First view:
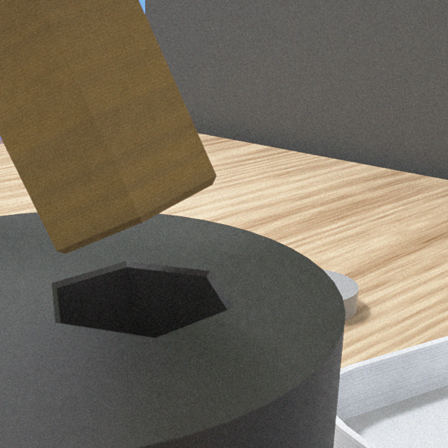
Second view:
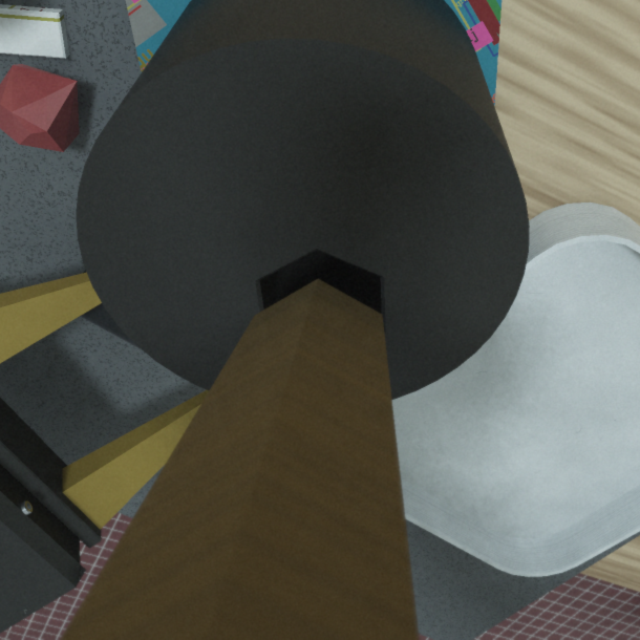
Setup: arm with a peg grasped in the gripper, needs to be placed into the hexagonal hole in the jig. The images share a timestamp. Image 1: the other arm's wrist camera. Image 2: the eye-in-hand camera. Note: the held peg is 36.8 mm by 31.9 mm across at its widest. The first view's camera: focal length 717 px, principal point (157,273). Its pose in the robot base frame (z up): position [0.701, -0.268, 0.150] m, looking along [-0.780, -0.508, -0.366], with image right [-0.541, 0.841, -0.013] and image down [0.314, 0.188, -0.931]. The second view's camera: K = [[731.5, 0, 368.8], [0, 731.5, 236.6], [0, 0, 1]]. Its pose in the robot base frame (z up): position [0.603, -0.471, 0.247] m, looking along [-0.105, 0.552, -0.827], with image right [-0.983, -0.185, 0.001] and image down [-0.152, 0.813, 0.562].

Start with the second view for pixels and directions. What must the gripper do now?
Tilt the peg's rear end 2 degrees right and 26 degrees farther from the camera, pivoting on its tip. Then push it straight in.
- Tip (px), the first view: (136,216)
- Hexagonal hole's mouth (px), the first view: (138,294)
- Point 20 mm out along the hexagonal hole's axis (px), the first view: (136,198)
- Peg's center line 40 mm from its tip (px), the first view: (44,18)
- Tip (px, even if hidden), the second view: (319,349)
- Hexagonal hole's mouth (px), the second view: (322,307)
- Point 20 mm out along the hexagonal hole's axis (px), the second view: (318,359)
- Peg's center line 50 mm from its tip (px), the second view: (303,426)
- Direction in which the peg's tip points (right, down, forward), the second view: [-0.01, -0.14, 0.99]
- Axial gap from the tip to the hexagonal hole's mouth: 16.4 mm
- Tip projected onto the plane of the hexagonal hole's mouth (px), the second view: (322,307)
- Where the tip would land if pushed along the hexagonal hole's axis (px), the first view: (138,294)

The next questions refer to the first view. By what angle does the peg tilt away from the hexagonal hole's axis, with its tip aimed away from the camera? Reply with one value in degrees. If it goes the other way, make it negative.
-12

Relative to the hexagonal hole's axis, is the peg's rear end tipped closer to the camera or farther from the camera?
Farther
